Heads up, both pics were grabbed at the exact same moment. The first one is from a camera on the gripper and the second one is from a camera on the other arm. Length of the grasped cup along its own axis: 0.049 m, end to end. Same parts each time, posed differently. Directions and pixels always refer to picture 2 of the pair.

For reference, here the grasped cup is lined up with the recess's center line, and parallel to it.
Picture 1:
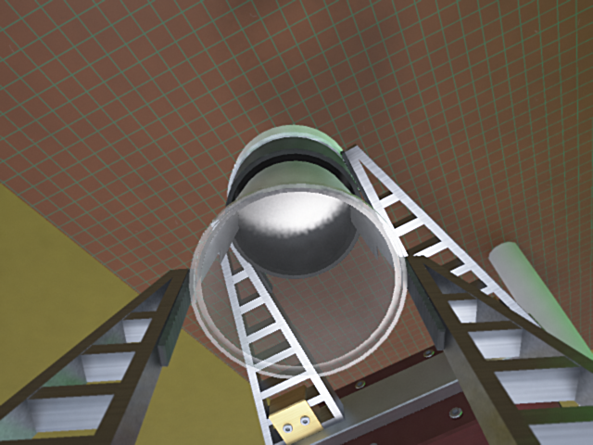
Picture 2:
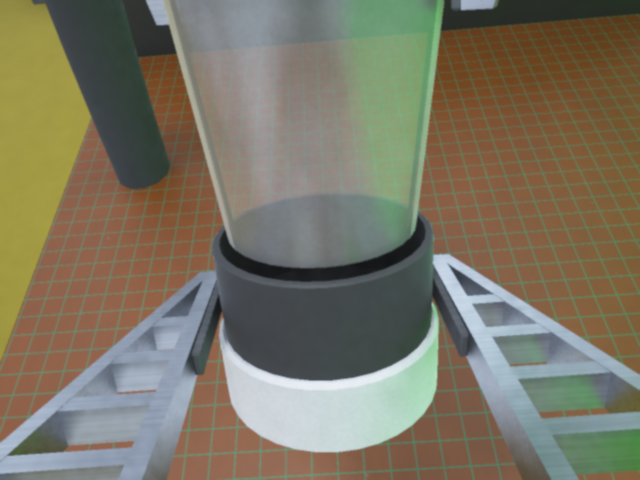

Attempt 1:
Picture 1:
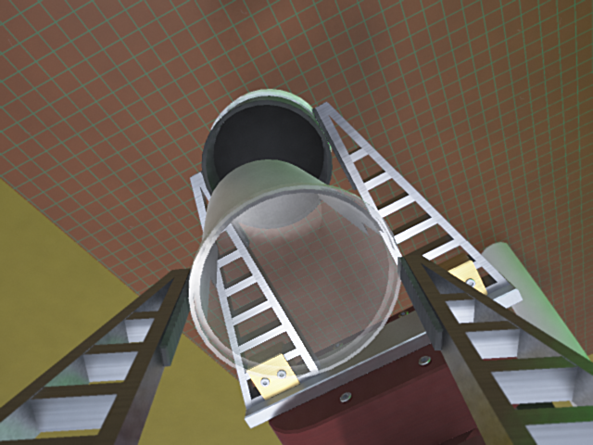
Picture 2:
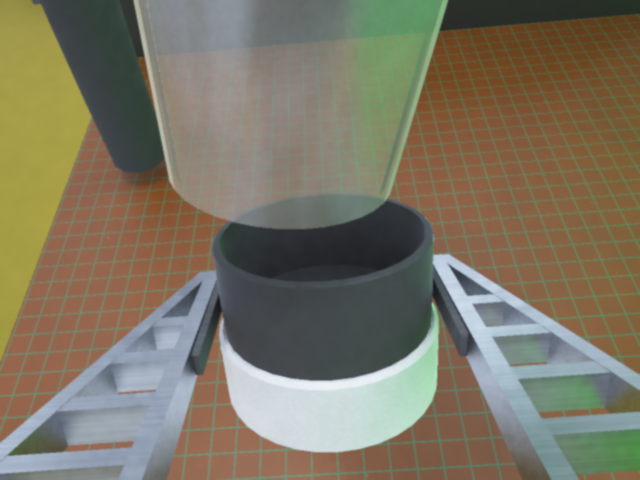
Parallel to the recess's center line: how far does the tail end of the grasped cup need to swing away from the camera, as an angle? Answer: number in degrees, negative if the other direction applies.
9
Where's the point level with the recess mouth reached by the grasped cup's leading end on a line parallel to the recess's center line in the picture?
[291, 258]
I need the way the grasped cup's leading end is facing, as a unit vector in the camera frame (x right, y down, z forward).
[-0.08, 0.83, 0.55]

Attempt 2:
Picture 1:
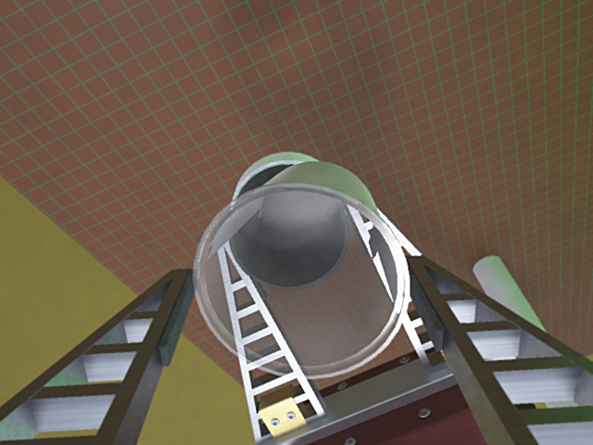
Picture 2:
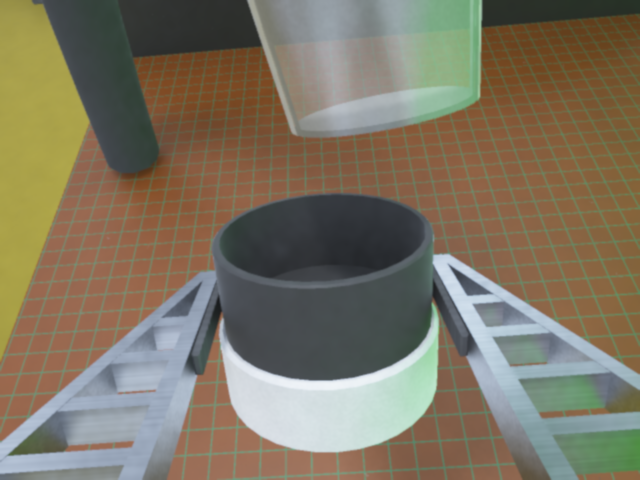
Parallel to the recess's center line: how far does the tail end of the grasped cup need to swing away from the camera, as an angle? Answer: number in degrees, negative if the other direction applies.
-3
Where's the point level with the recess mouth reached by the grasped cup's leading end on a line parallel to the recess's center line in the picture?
[384, 209]
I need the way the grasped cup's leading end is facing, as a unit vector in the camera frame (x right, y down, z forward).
[0.20, 0.91, 0.36]

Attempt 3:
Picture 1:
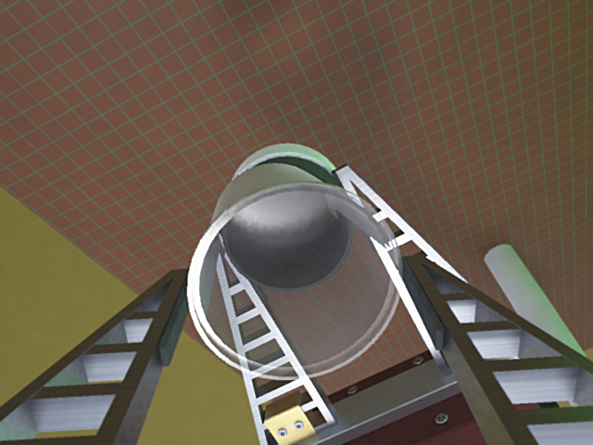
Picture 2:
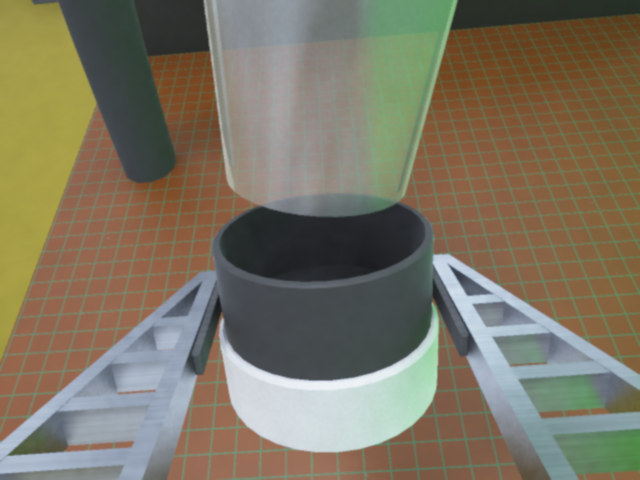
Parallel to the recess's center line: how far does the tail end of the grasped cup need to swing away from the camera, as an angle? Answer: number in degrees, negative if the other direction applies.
3
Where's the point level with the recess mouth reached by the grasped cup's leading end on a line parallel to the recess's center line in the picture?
[319, 214]
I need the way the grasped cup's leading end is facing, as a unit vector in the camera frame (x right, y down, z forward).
[-0.07, 0.88, 0.47]

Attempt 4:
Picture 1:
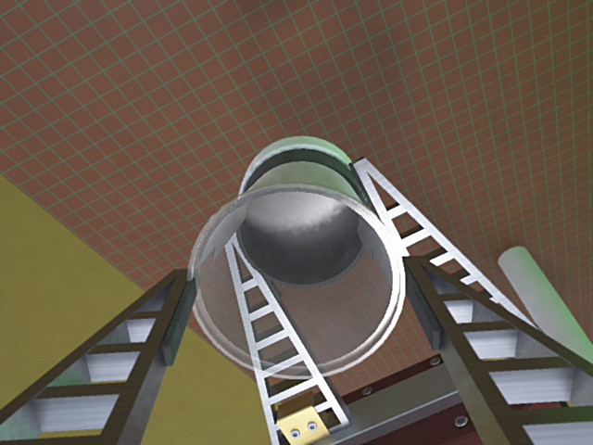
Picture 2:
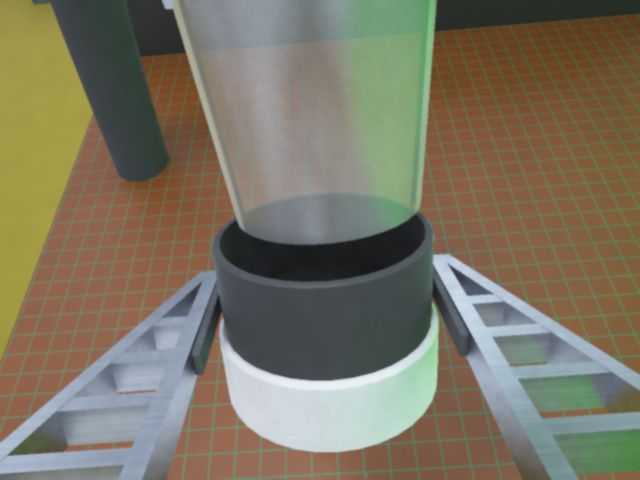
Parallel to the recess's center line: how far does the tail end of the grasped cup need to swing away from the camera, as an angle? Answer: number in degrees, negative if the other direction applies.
-1
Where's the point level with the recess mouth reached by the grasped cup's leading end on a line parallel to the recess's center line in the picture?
[329, 222]
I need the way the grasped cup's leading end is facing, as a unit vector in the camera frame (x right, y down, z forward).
[0.11, 0.91, 0.40]

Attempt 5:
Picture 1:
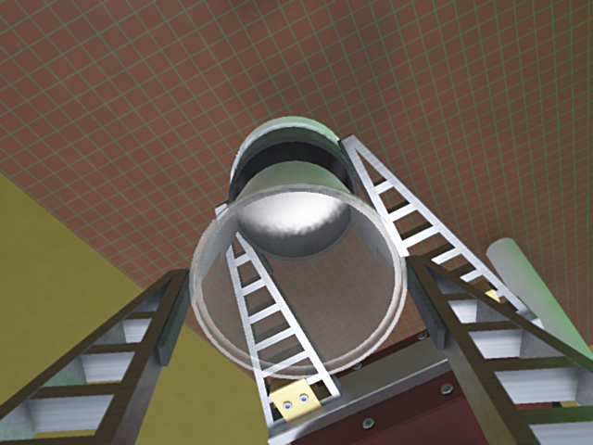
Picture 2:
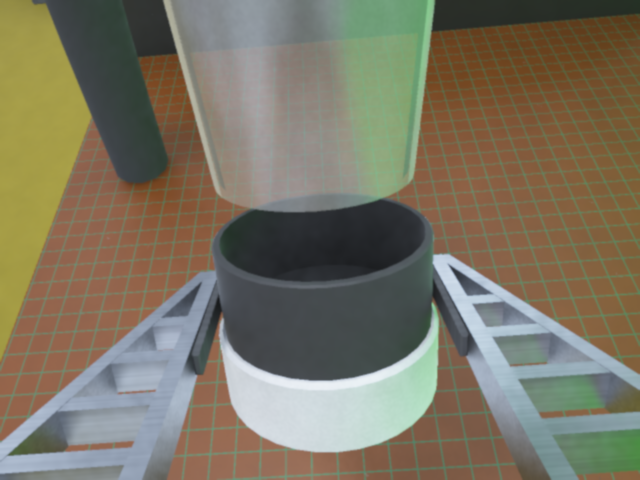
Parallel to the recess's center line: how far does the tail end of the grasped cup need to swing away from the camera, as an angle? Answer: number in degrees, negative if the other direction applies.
0
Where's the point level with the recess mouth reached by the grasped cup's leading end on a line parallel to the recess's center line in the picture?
[318, 234]
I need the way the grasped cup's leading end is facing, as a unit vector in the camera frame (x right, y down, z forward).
[0.07, 0.90, 0.43]
